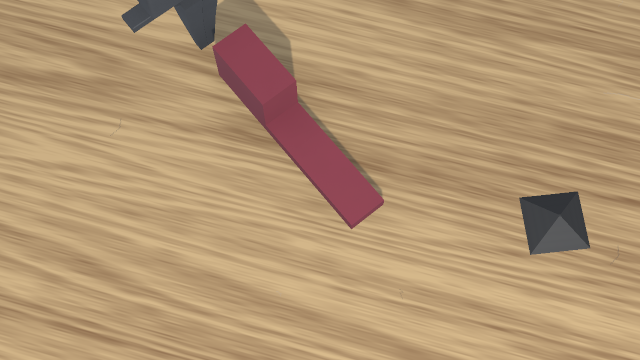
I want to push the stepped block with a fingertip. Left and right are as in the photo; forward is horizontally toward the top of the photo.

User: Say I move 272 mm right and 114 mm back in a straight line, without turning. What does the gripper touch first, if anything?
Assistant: The stepped block
